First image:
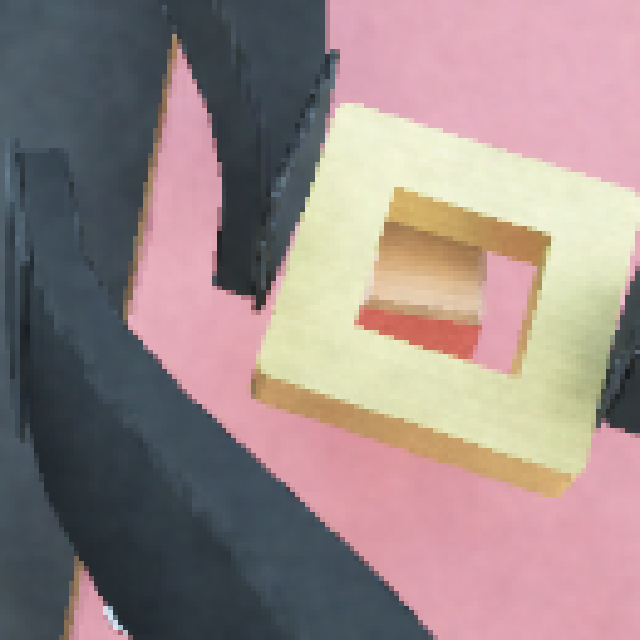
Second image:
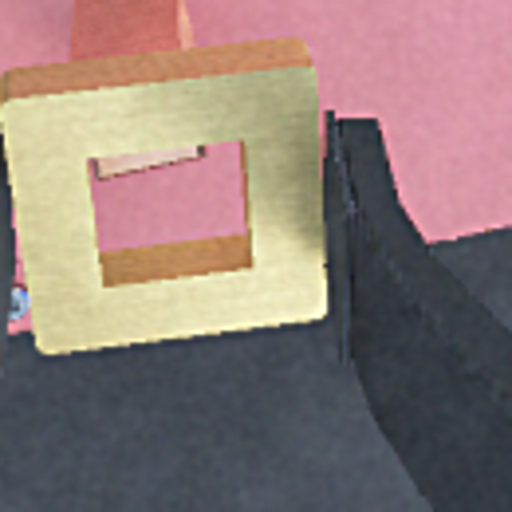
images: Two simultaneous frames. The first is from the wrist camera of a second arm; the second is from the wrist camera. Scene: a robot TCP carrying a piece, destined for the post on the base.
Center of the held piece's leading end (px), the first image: (440, 309)
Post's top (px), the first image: (428, 260)
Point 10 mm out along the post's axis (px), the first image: (443, 207)
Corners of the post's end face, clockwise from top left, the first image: (380, 209), (483, 224), (476, 313), (371, 297)
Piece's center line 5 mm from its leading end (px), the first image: (451, 286)
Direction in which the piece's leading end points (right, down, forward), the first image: [-0.06, 0.49, 0.87]
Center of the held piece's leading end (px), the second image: (166, 180)
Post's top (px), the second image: (138, 124)
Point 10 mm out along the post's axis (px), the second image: (138, 174)
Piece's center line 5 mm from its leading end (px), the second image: (171, 207)
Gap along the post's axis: 0.0017 m
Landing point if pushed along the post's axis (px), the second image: (166, 172)
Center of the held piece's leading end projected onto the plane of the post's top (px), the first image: (438, 318)
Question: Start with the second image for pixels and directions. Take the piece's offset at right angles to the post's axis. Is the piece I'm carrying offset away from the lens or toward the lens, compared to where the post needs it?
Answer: It's offset away from the lens.
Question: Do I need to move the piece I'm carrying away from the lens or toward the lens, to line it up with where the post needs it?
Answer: I need to move it toward the lens.
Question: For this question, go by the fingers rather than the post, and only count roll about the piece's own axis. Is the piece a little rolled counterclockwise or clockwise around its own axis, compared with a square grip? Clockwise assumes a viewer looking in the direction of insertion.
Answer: Counterclockwise
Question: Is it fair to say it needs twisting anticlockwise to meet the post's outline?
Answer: Yes
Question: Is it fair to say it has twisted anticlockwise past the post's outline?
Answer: No
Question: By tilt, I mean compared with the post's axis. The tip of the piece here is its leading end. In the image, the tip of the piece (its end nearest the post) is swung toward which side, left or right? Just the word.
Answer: left
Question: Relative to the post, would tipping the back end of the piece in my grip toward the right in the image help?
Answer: No
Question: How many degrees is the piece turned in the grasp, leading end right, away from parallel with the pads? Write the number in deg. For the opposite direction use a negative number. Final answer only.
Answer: -4
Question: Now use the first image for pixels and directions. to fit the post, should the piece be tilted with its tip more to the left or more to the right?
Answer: right
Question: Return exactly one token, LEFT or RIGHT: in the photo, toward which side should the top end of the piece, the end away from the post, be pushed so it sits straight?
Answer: LEFT
